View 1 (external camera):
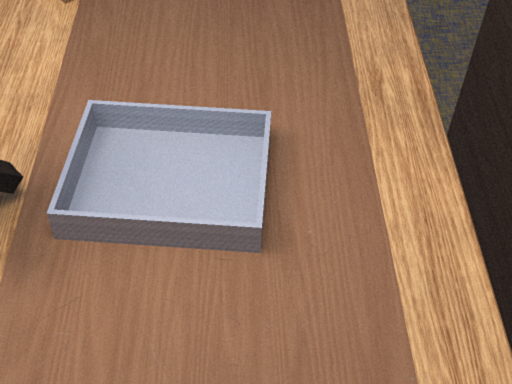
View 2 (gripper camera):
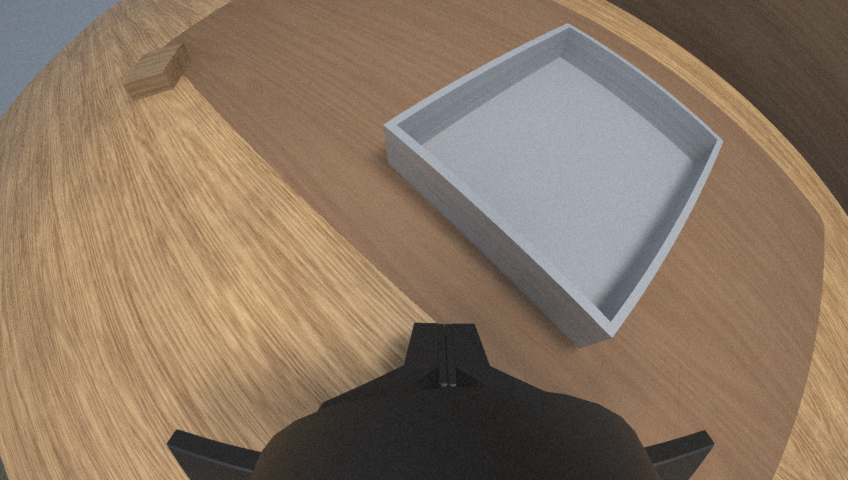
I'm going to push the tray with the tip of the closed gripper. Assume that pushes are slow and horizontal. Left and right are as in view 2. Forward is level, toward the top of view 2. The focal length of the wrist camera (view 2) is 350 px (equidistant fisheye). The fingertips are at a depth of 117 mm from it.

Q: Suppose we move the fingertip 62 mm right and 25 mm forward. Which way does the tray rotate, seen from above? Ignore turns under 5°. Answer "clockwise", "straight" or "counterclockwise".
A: counterclockwise

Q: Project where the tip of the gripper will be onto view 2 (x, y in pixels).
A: (596, 270)

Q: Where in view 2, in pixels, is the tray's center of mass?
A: (579, 151)

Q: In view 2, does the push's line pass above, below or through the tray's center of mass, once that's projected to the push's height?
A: Below it
